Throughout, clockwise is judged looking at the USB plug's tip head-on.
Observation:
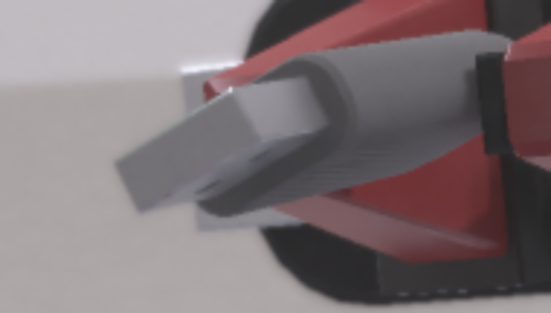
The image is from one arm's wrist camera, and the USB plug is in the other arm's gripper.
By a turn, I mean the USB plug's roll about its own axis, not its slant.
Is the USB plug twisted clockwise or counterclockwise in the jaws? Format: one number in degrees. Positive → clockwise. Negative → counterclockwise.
-23
